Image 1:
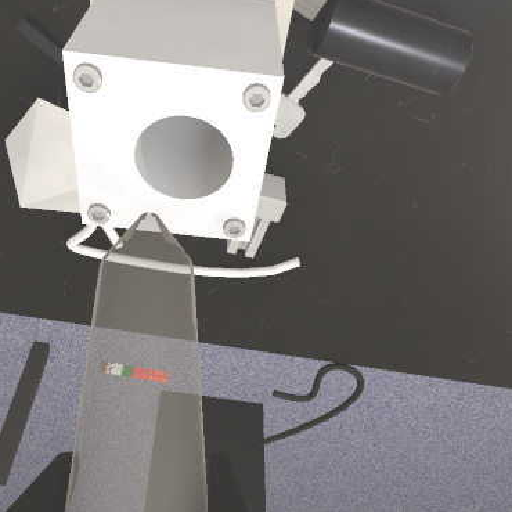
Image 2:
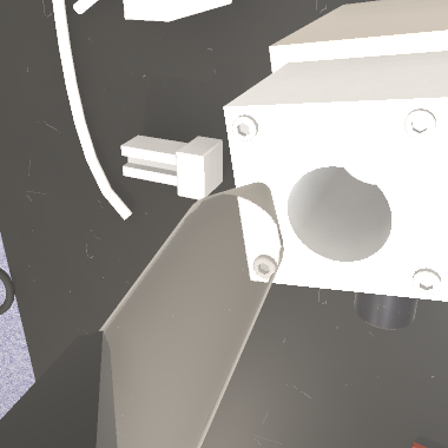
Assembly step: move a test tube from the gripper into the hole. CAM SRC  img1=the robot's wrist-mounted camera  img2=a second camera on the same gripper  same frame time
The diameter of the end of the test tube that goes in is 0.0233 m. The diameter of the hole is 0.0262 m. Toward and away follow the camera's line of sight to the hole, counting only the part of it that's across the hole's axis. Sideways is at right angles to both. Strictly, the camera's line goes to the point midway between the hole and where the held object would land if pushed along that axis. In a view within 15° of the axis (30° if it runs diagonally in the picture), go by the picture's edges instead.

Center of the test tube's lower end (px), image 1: (149, 220)
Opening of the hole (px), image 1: (183, 160)
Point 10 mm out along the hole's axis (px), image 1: (180, 183)
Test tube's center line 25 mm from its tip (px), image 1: (146, 284)
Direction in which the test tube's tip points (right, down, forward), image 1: [-0.08, -0.67, 0.74]
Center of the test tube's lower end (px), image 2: (260, 192)
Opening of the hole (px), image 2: (337, 215)
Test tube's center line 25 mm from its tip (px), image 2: (226, 250)
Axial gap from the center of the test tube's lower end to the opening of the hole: 5.5 mm
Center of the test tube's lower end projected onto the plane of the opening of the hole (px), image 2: (267, 183)
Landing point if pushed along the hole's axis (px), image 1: (151, 207)
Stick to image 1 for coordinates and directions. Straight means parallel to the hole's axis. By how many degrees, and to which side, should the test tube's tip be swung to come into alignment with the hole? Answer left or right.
6 degrees, right
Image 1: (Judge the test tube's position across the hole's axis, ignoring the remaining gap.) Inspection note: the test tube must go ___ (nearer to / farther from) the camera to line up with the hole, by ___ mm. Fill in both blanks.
Nearer to, 18.2 mm
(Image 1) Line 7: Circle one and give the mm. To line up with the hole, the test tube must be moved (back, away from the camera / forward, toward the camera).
Forward, toward the camera, 18.2 mm
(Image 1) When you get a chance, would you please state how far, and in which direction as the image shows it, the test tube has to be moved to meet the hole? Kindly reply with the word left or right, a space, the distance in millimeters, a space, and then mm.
right 6.2 mm
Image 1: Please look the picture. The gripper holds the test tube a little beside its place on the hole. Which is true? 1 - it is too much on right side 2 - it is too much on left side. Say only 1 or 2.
2
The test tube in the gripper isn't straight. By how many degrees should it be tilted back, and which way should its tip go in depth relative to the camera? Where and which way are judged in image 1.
4°, tip toward the camera
